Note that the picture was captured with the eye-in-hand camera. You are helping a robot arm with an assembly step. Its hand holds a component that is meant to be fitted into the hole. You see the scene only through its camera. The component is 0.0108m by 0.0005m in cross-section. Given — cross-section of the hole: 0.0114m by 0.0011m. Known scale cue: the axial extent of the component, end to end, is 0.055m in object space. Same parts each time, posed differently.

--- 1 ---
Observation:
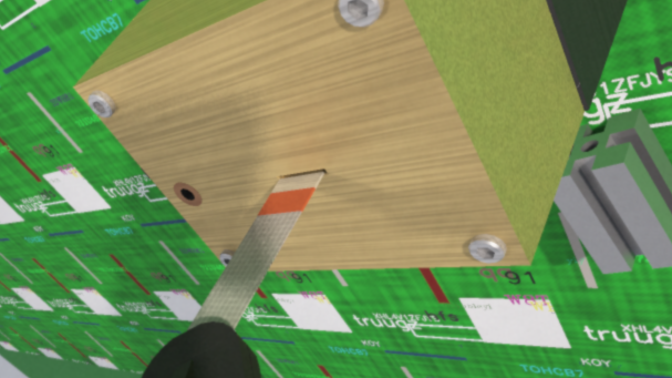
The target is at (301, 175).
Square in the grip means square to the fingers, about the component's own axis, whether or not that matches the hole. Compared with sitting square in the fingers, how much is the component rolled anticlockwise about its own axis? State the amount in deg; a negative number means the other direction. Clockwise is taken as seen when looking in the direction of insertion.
0
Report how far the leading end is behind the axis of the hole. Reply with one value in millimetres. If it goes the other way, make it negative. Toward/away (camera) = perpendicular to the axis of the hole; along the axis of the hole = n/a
0
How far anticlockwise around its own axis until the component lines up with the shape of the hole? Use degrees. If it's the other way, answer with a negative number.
0

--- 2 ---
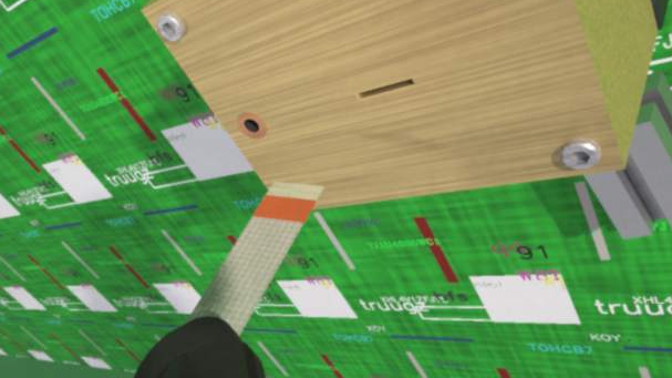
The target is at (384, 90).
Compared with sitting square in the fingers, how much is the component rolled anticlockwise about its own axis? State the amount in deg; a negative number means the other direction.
-18
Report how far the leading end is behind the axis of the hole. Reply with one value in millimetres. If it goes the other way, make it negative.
13
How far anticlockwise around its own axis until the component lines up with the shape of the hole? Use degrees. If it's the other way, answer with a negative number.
17

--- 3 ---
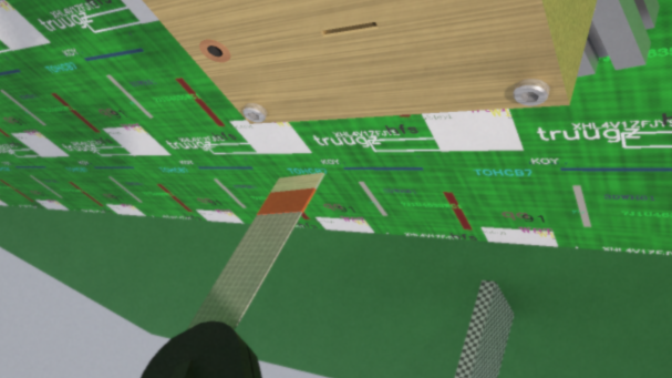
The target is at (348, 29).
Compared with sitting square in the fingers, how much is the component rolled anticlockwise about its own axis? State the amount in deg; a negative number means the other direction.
-2
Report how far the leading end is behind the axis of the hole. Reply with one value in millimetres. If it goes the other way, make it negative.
7
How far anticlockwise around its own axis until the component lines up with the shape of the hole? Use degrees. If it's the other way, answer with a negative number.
-7

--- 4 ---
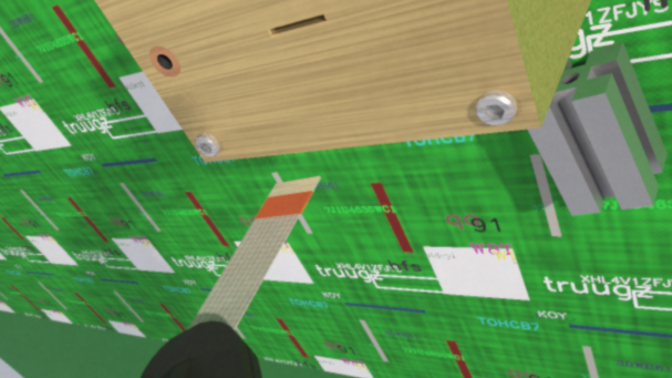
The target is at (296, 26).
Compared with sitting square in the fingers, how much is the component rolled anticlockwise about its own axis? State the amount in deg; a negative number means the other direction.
-1
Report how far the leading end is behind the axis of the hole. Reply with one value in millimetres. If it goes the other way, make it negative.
20
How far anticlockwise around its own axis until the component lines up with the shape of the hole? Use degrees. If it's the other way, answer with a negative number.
-4

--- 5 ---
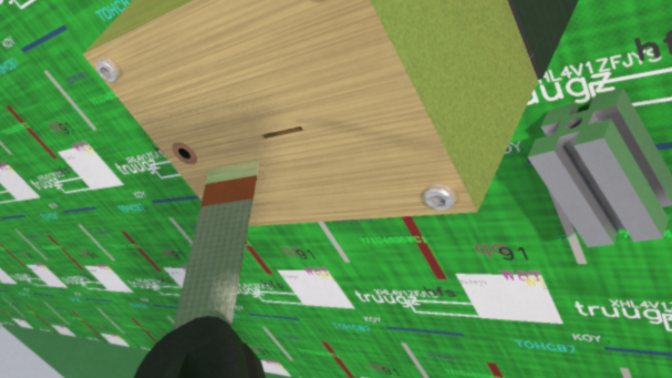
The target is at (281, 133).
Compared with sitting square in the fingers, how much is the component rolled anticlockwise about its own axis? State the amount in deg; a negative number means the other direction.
-15
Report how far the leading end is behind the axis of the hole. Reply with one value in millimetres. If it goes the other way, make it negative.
-5
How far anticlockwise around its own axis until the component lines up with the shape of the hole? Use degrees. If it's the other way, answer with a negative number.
16

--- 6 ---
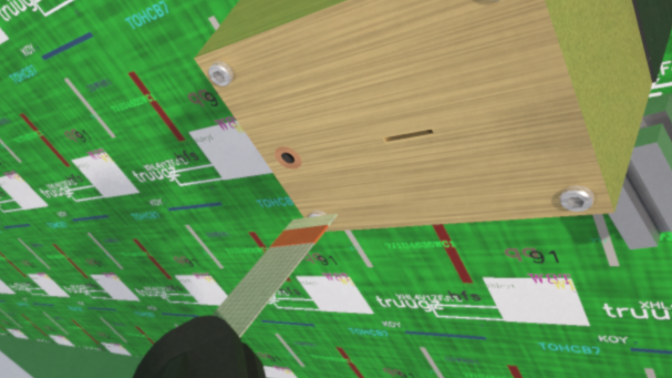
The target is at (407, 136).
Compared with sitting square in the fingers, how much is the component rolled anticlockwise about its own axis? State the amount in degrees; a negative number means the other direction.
0
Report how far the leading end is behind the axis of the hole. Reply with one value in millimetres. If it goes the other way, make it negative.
1
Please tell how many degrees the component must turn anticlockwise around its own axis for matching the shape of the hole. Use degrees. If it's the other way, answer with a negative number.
-1

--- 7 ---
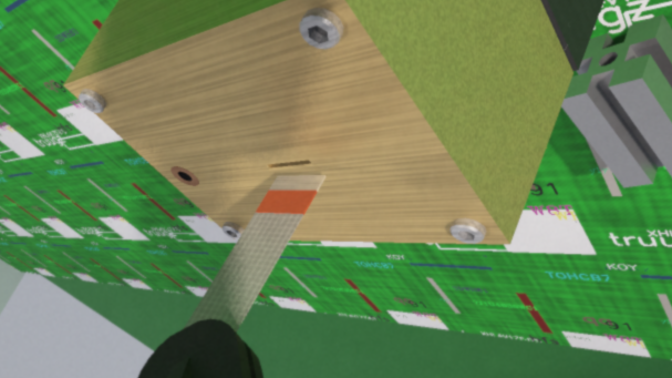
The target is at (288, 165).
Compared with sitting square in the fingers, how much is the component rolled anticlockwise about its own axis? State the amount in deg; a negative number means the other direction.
-9
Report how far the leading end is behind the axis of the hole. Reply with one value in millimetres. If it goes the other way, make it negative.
-3
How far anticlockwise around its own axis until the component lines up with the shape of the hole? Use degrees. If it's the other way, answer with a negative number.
9

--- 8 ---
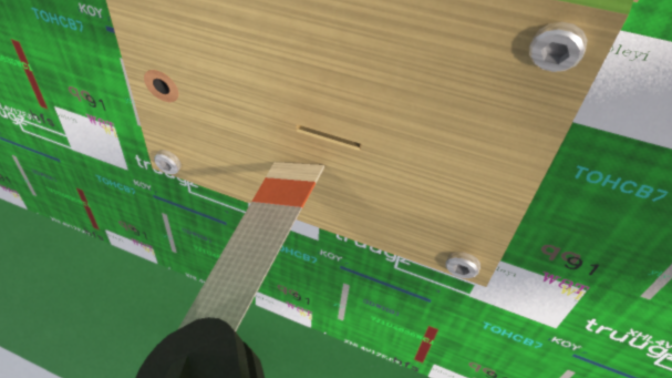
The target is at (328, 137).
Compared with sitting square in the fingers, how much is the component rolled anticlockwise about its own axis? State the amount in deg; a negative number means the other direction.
-14
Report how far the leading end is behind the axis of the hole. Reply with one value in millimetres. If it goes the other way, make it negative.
10
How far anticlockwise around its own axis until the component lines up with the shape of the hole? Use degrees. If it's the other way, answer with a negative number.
-20
